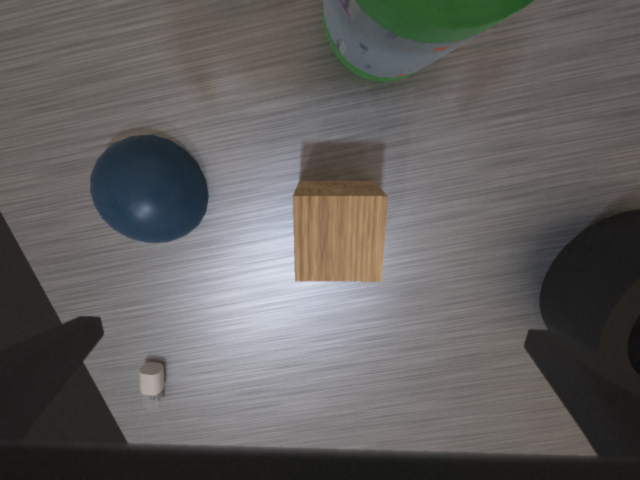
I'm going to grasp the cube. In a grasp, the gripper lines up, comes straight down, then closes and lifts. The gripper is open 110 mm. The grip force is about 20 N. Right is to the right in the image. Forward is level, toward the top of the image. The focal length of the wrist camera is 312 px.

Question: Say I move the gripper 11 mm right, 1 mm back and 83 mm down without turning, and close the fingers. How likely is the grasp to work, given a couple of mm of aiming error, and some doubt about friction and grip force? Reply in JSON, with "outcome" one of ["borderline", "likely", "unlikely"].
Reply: {"outcome": "likely"}

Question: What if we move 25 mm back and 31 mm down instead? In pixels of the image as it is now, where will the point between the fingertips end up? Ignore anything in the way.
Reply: [317, 336]

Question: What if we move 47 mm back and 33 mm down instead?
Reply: [317, 377]
